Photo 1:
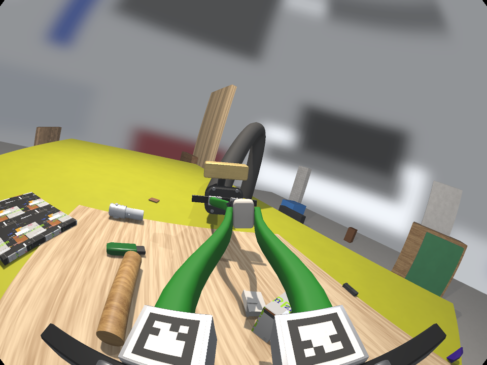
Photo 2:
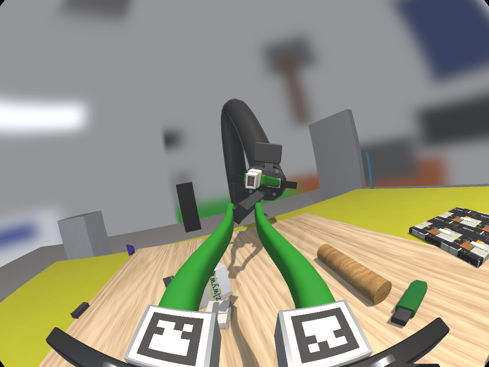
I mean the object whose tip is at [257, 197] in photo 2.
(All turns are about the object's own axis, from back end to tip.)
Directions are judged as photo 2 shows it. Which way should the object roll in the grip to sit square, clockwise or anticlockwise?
anticlockwise
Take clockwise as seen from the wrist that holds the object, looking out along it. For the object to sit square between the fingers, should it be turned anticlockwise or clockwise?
anticlockwise
